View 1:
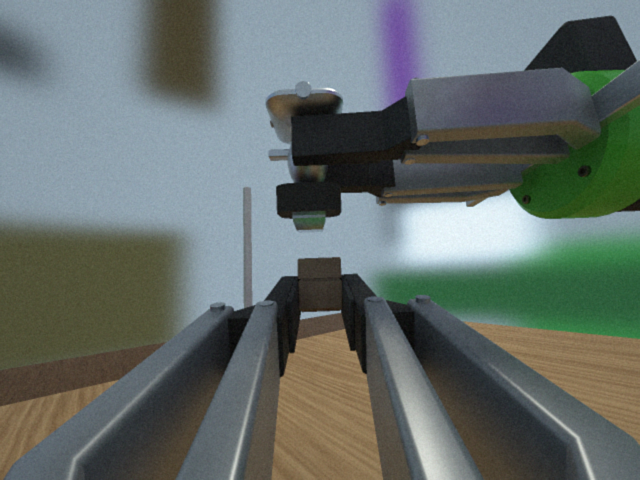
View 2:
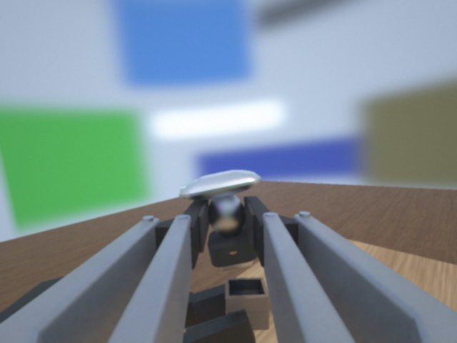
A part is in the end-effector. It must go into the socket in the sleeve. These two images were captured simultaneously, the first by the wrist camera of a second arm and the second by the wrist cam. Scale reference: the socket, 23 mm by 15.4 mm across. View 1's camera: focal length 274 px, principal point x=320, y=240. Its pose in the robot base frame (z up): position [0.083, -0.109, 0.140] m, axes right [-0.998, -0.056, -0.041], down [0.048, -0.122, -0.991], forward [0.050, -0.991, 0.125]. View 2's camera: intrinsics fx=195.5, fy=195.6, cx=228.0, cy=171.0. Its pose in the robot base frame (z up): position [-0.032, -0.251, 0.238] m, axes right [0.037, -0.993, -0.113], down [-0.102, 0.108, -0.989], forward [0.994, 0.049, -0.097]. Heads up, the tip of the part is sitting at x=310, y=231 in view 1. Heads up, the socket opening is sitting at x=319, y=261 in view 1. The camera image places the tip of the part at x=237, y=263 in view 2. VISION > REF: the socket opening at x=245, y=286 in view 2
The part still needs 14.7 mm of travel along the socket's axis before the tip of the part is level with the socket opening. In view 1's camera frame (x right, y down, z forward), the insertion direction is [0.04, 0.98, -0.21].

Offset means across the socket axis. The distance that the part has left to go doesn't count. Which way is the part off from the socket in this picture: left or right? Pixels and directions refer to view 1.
left
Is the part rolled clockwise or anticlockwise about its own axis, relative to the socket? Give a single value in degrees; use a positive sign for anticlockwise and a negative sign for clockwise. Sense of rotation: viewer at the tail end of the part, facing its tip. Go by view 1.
0
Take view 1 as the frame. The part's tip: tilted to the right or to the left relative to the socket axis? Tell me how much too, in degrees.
0°
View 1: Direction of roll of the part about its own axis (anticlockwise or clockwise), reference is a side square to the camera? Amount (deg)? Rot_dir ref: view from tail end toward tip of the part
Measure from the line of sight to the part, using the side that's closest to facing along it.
clockwise, 2°
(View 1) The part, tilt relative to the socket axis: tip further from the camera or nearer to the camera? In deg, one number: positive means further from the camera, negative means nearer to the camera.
10
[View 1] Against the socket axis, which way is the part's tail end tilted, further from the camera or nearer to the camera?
nearer
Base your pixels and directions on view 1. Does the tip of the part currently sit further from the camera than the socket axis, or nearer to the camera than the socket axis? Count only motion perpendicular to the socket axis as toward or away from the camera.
nearer
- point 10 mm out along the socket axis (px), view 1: x=318, y=242
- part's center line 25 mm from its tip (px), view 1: x=308, y=181
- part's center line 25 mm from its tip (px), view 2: x=229, y=228
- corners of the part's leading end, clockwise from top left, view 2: x=223, y=260, x=249, y=255, x=251, y=265, x=223, y=271
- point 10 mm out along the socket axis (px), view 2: x=245, y=272
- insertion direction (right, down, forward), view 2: [0.02, 0.99, 0.10]
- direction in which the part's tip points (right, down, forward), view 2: [0.20, 0.97, 0.10]
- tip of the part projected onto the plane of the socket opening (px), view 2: x=237, y=283
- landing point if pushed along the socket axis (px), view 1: x=311, y=260
